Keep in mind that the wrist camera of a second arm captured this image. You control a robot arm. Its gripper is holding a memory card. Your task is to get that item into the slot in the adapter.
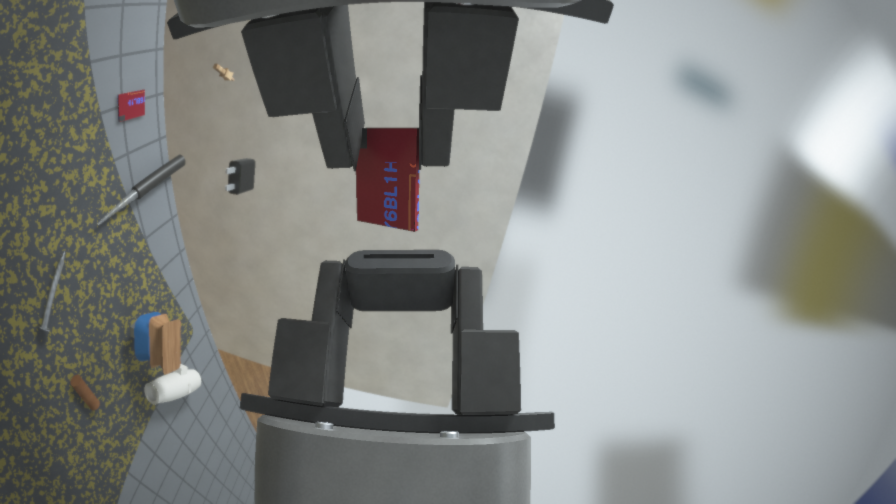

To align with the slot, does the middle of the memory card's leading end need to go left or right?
Right
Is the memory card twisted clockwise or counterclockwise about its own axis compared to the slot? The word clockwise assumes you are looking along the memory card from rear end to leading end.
Clockwise
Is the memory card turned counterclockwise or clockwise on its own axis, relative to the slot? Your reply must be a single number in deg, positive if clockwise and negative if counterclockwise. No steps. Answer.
32
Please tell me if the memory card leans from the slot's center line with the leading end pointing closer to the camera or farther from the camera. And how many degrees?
Closer, 12°
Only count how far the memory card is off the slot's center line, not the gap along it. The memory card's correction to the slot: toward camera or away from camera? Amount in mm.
Toward camera, 1.6 mm.
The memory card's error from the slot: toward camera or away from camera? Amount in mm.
Away from camera, 1.6 mm.
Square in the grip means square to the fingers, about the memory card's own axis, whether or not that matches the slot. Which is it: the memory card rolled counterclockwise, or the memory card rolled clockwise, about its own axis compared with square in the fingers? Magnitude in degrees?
Clockwise, 31°
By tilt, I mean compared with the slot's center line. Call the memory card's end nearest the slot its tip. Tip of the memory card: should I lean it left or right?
Right.
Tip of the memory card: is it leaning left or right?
Left.
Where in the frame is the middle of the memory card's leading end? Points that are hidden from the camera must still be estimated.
(386, 225)
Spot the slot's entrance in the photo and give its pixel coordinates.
(398, 256)
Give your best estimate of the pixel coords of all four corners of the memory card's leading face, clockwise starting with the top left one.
(357, 221), (360, 219), (418, 230), (414, 232)
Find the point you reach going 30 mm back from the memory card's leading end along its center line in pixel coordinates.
(386, 133)
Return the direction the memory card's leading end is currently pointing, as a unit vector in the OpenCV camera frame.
[-0.04, 0.94, 0.35]
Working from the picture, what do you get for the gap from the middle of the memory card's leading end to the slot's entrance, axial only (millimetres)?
11.4 mm
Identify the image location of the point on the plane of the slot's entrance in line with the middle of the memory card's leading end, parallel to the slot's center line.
(388, 254)
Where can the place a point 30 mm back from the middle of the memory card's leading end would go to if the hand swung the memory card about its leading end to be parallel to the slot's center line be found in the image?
(381, 136)
